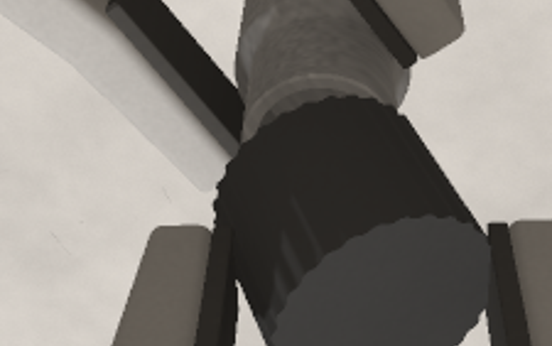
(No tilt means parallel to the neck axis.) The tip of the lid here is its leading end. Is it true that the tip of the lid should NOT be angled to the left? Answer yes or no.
yes
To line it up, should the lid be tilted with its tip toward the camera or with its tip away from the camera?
Tilt it 9° with its tip away from the camera.
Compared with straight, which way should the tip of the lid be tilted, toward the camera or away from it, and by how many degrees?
Away from the camera, 9°
